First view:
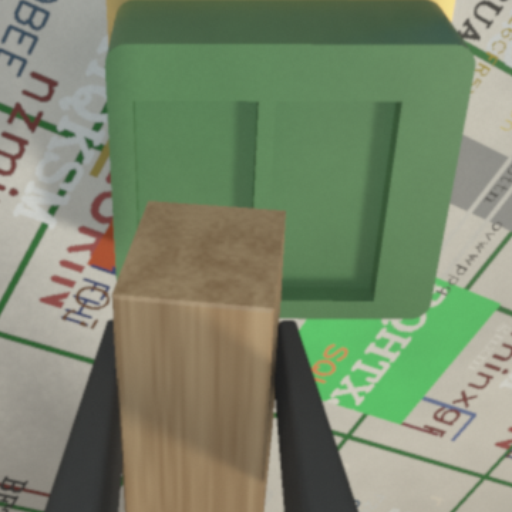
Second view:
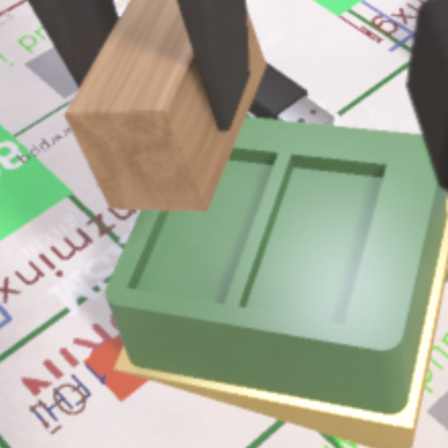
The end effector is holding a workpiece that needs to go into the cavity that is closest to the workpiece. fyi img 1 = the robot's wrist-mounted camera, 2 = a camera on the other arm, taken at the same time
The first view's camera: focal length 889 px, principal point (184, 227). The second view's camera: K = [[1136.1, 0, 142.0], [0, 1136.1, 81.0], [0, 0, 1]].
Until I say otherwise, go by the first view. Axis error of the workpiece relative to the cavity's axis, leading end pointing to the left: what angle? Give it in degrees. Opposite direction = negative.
-8

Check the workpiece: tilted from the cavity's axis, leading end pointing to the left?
no

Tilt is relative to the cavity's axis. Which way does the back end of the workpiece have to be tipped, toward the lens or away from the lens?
Away from the lens

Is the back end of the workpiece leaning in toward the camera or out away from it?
toward

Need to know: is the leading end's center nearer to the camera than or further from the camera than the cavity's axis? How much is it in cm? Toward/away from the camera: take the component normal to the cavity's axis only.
0.33 cm further

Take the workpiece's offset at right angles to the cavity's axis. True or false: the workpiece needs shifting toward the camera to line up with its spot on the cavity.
True
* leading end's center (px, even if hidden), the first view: (215, 318)
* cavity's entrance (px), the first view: (195, 207)
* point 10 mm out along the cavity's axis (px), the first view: (195, 234)
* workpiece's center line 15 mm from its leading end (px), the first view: (203, 373)
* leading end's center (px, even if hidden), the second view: (192, 135)
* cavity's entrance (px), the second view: (205, 217)
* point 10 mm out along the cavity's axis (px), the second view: (198, 190)
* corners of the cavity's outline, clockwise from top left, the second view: (189, 142), (278, 152), (224, 304), (126, 288)
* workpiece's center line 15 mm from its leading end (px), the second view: (171, 84)
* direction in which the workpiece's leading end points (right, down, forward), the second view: [0.32, 0.76, 0.56]
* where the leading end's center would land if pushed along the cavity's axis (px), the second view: (215, 229)
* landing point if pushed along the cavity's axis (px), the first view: (212, 221)

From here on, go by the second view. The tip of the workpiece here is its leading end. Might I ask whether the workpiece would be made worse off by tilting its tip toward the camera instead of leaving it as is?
Yes

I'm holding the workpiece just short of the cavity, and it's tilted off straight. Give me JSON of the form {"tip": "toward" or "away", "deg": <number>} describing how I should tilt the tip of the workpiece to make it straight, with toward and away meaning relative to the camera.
{"tip": "away", "deg": 5}
